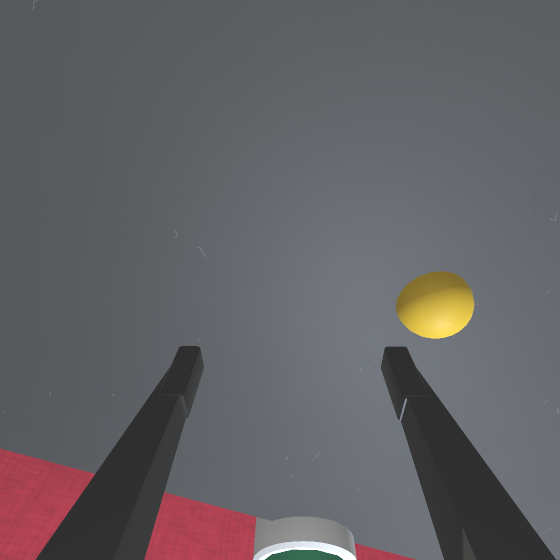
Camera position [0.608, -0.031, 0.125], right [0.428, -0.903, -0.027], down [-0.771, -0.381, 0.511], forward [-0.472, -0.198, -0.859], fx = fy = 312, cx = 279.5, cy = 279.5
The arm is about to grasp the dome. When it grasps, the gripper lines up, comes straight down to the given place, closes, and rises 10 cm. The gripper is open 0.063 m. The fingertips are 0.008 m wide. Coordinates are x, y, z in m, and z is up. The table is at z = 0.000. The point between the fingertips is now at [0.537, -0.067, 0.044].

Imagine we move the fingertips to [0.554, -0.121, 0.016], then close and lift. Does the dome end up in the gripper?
No
